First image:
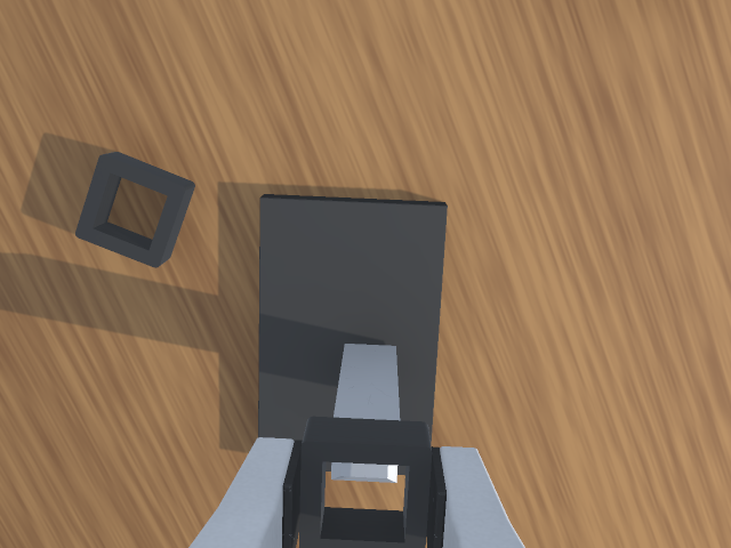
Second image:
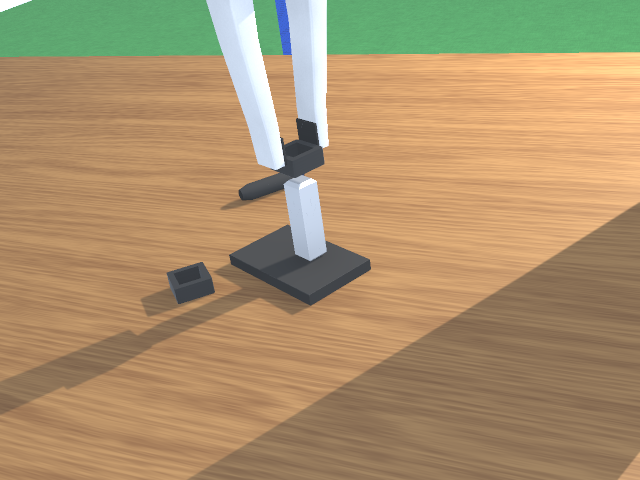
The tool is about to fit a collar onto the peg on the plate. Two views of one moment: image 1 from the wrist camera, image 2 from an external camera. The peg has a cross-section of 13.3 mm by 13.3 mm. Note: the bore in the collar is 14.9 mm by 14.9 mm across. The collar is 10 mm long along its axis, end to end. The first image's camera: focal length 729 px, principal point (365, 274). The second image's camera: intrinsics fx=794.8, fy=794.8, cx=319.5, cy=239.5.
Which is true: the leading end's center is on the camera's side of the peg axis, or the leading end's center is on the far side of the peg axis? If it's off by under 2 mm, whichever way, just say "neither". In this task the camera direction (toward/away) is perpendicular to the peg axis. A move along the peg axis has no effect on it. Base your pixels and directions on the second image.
neither
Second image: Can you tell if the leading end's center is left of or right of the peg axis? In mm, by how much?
Left, 0.1 mm
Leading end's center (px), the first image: (365, 473)
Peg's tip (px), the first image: (365, 456)
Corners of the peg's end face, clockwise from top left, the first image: (342, 433), (389, 435), (387, 478), (340, 476)
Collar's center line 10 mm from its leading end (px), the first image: (364, 502)
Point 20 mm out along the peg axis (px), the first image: (362, 512)
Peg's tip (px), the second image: (299, 179)
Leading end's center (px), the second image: (297, 166)
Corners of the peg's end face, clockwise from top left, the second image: (288, 180), (300, 174), (311, 178), (298, 184)
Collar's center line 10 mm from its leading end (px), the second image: (294, 150)
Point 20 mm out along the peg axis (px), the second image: (294, 146)
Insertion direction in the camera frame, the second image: [0.13, 0.87, 0.48]
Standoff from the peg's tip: 7.6 mm
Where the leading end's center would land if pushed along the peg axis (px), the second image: (299, 179)
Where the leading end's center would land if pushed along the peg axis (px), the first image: (366, 454)
